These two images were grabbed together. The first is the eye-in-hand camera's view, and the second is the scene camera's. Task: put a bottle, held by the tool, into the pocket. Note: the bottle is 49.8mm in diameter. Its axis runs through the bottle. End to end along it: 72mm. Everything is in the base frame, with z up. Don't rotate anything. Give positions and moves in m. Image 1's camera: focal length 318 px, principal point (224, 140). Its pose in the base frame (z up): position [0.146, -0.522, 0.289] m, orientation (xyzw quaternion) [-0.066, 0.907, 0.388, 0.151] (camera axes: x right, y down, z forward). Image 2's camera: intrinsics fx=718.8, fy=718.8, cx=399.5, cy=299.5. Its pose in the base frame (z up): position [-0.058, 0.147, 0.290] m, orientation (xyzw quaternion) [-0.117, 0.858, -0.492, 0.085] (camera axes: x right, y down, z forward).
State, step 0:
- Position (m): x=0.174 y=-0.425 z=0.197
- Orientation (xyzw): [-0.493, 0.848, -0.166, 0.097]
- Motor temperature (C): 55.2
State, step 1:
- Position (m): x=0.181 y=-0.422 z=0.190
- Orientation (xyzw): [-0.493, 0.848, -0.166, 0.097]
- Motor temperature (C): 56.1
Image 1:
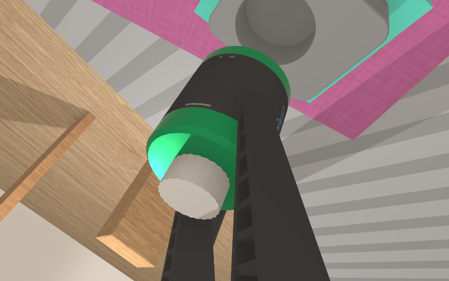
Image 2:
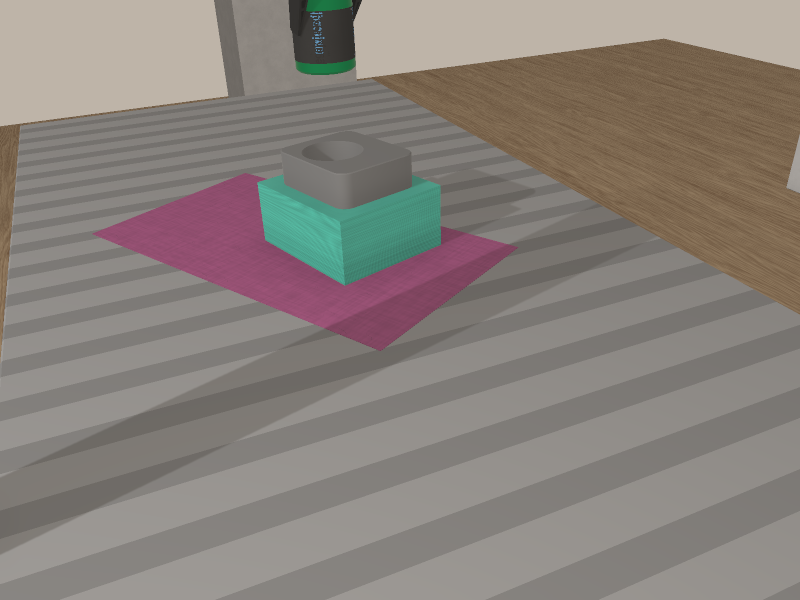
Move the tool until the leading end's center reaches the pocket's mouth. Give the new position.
x=0.181 y=-0.421 z=0.120

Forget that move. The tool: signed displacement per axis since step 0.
x=0.007 y=0.003 z=-0.007

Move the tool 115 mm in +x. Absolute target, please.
x=0.296 y=-0.422 z=0.190
